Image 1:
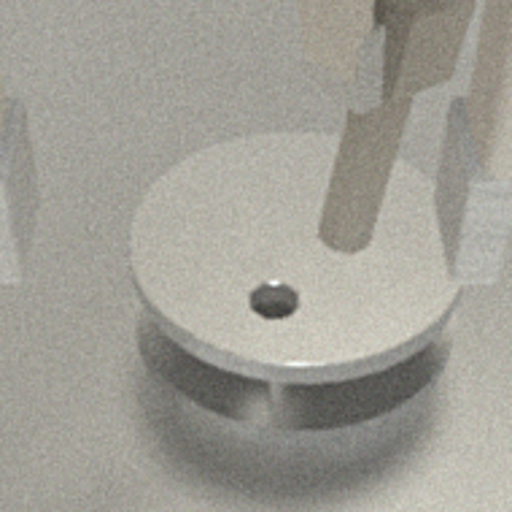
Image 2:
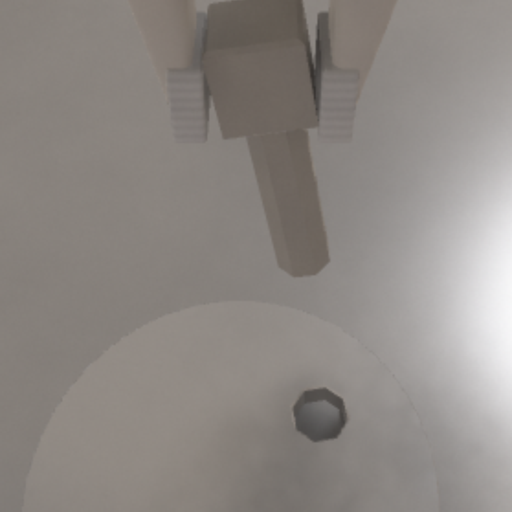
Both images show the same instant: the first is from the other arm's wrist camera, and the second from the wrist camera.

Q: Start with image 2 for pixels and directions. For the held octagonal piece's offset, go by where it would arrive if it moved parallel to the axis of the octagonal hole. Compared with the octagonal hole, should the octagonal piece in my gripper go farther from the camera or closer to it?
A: It should go closer to the camera.
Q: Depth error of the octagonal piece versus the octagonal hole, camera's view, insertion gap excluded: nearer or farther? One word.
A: farther
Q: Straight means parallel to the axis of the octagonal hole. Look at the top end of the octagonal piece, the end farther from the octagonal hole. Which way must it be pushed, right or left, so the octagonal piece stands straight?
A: Right
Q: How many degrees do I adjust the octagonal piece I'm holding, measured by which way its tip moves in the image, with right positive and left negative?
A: -7°
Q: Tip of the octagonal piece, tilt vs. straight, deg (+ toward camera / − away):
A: 4°
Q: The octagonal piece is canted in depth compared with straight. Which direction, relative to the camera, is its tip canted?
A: Toward the camera
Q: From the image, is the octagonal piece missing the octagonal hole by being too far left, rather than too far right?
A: Yes
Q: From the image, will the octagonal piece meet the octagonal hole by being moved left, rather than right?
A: No
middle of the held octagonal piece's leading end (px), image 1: (343, 236)
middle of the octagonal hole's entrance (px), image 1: (274, 300)
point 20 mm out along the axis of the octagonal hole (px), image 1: (276, 247)
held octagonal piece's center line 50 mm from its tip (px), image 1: (391, 62)
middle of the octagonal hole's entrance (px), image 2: (319, 412)
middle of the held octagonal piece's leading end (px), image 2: (303, 256)
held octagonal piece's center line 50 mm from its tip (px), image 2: (269, 97)
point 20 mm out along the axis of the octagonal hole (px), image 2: (320, 373)
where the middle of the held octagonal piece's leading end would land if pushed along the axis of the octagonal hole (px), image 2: (305, 338)
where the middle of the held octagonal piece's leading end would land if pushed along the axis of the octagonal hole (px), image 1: (333, 339)
